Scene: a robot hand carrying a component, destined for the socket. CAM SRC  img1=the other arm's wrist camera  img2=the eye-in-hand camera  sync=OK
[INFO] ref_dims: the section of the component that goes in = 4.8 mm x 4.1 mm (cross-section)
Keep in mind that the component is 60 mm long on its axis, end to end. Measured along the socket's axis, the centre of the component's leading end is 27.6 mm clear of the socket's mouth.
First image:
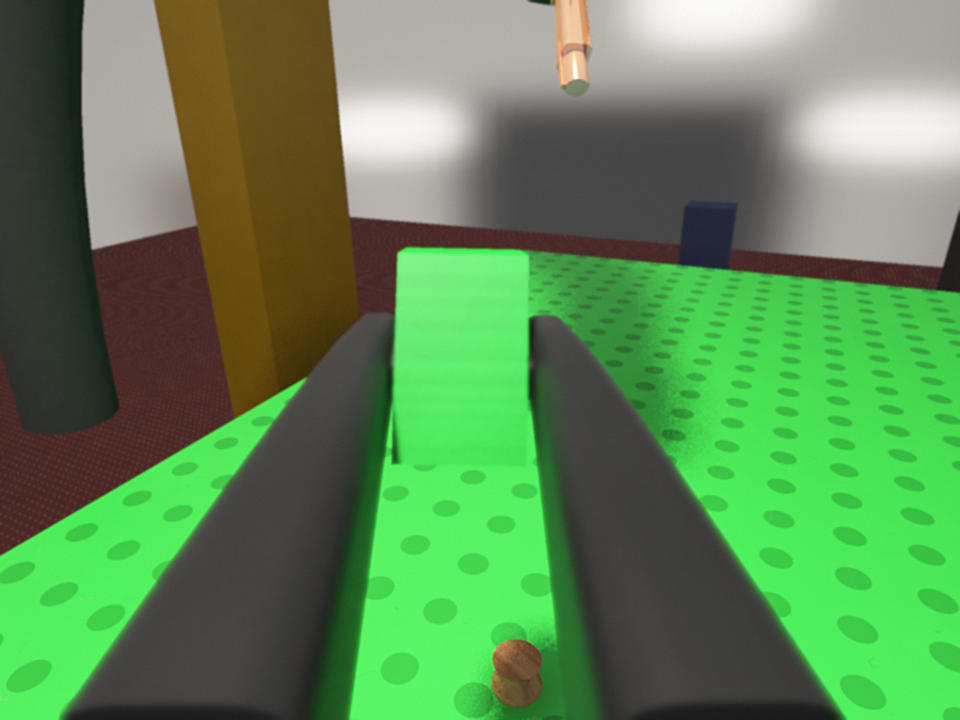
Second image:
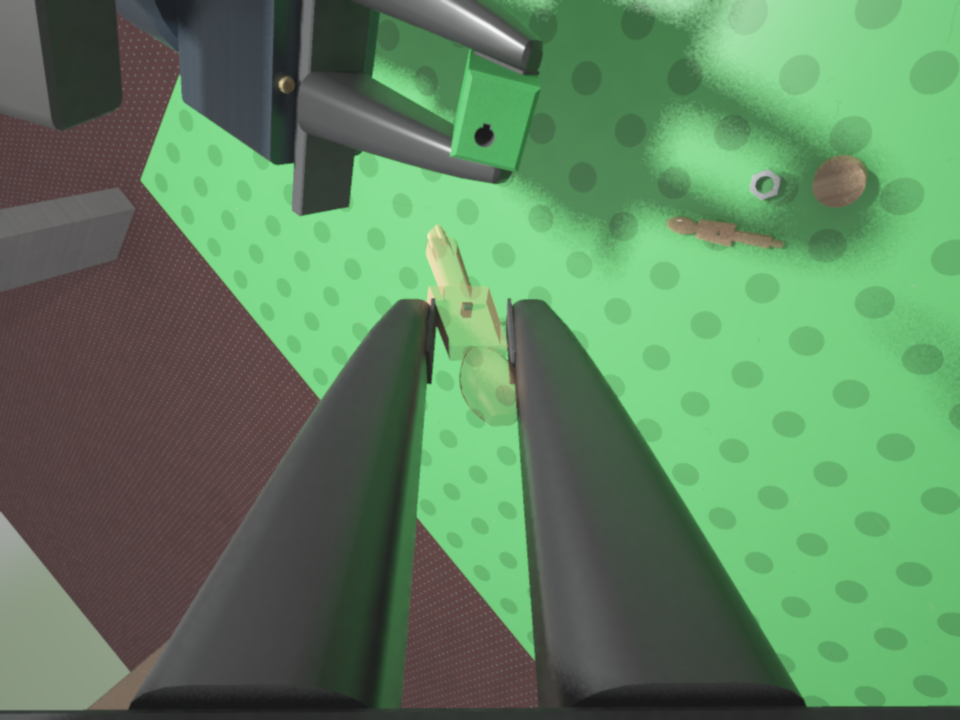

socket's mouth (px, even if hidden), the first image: (483, 259)
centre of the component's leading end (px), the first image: (576, 87)
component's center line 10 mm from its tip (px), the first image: (572, 41)
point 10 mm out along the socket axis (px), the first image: (484, 203)
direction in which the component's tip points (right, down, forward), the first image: [0.01, 0.94, -0.34]
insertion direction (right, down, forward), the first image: [-0.02, 0.99, -0.12]
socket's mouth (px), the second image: (484, 137)
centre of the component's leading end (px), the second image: (437, 235)
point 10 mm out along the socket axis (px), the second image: (484, 150)
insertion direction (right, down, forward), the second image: [0.01, -0.60, 0.80]
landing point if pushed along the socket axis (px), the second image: (444, 187)
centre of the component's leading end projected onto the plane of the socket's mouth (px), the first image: (576, 249)
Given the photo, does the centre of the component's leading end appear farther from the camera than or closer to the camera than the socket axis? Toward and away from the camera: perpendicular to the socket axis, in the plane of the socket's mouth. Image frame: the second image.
farther
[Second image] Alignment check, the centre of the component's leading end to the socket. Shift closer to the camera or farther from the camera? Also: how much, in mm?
13.8 mm closer
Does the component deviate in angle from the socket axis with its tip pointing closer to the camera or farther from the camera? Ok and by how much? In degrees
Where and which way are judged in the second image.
1 deg closer
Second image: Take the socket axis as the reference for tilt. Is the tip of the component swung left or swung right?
It's swung left.
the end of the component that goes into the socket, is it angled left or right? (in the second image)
left
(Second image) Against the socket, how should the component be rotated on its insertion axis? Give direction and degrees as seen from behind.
Clockwise 5°
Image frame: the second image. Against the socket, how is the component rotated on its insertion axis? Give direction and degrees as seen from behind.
Anticlockwise 5°
